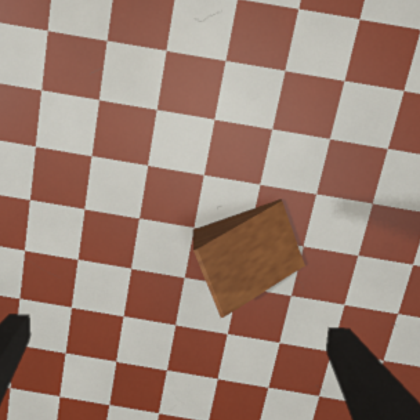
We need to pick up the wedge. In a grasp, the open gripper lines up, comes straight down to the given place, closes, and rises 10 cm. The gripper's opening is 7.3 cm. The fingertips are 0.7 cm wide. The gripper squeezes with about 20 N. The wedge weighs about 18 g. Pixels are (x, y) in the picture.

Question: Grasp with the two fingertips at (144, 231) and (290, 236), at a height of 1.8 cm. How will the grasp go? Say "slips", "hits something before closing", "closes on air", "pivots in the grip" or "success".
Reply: slips
